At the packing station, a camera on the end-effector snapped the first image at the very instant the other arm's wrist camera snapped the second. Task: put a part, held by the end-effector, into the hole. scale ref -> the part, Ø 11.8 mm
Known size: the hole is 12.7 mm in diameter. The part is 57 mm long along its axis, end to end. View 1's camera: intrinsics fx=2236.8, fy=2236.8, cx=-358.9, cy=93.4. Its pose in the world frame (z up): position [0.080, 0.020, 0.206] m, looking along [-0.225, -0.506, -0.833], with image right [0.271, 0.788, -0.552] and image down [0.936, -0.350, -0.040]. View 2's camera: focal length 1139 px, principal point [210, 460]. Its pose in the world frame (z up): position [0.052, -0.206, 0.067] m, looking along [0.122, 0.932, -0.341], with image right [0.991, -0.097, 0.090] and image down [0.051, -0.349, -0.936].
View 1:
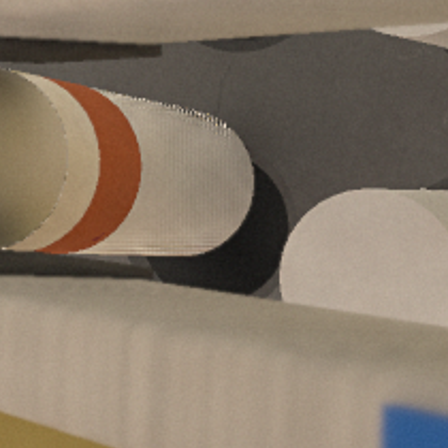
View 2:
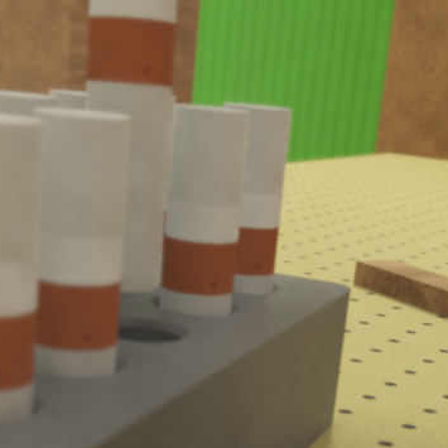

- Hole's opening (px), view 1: [208, 226]
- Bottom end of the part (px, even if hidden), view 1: [183, 182]
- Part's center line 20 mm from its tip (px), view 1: [98, 172]
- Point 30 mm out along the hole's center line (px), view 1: [64, 230]
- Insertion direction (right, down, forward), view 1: [0.55, 0.04, 0.83]
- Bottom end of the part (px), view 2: [119, 286]
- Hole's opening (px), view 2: [139, 329]
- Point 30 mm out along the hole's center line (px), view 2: [154, 119]
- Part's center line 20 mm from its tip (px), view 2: [126, 145]
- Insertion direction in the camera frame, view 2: [-0.09, 0.94, 0.34]
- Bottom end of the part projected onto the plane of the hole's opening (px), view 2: [116, 325]
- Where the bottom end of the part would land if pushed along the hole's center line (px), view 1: [209, 183]
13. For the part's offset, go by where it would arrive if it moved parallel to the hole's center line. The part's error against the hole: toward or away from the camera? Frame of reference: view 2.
Away
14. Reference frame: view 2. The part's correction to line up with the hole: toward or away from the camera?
Toward
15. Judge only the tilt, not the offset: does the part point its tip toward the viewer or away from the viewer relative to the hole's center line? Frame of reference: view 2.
Toward
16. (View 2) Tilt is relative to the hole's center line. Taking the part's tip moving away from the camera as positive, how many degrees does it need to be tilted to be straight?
2.9°
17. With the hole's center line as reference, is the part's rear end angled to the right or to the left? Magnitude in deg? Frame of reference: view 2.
0.8° left
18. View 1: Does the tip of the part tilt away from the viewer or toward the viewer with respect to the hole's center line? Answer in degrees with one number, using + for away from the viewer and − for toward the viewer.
+2.5
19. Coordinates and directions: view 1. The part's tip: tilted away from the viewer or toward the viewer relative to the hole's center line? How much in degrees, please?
2.5° away
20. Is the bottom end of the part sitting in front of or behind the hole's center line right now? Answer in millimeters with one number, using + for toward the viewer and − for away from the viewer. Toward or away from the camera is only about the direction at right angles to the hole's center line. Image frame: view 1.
0
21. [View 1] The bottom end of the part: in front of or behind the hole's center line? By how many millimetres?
0 mm
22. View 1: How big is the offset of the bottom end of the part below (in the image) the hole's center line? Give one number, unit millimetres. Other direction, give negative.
-4
